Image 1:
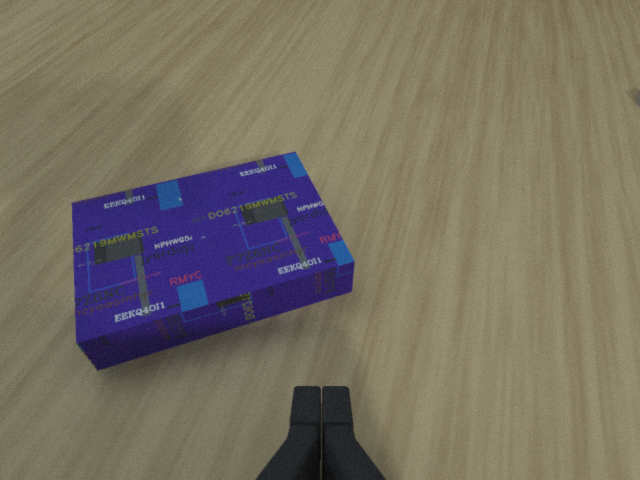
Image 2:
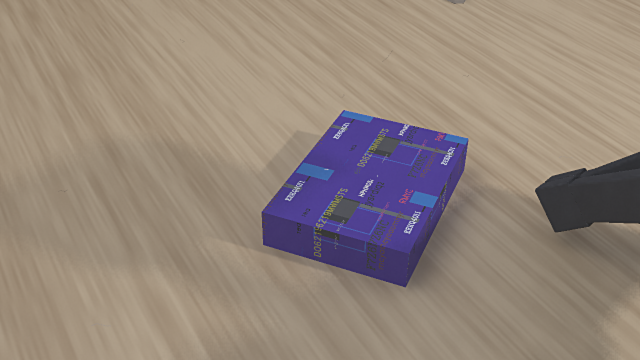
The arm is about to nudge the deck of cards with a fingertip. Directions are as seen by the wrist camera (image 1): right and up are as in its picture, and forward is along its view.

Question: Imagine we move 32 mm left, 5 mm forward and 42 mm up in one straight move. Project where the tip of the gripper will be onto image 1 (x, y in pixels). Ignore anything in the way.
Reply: [217, 277]

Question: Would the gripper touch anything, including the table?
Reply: No.

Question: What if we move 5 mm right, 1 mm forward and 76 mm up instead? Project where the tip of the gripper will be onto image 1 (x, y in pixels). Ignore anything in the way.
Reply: [338, 165]
